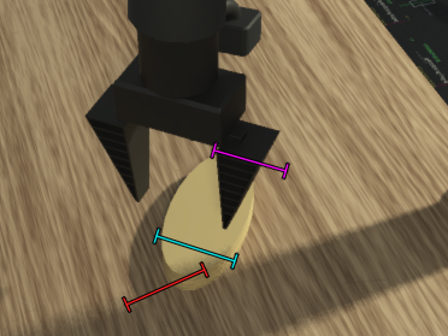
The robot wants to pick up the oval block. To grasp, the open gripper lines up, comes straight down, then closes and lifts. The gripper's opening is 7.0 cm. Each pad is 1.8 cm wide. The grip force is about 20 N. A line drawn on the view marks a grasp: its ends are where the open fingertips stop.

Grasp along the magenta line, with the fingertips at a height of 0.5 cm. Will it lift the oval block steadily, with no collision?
No
